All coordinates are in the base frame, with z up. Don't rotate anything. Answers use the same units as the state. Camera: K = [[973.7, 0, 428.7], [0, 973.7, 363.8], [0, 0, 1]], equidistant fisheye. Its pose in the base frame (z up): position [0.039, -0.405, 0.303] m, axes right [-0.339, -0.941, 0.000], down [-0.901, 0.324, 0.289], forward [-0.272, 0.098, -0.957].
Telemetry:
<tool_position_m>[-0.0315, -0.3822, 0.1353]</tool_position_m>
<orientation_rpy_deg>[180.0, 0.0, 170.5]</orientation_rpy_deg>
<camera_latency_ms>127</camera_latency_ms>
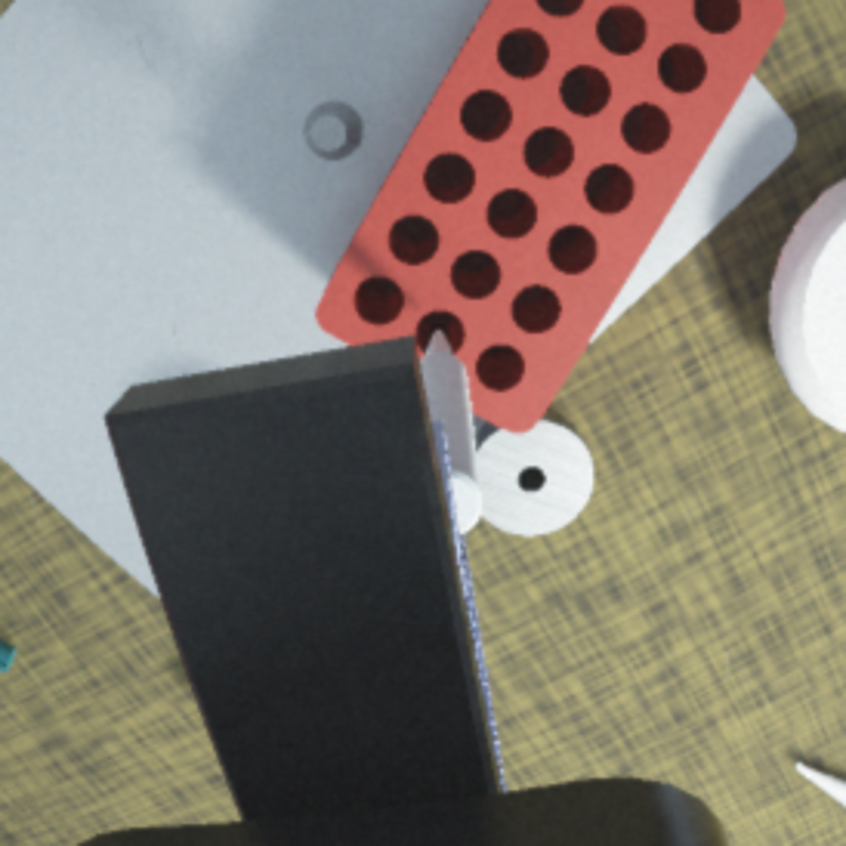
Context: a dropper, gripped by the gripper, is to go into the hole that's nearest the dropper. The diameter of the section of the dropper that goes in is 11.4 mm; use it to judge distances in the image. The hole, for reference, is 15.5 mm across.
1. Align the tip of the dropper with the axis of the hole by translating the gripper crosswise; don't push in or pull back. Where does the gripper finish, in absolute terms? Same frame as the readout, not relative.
[-0.0339, -0.3819, 0.1353]
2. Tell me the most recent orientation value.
[180.0, 0.0, 170.5]
